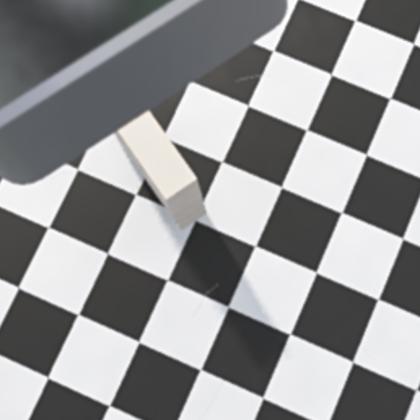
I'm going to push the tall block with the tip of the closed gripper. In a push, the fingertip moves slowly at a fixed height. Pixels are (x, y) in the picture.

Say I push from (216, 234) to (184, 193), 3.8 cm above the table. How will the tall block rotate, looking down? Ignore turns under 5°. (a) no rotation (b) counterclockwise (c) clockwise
a

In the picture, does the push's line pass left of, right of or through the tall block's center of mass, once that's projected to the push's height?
Through it

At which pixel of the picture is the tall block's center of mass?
(150, 152)
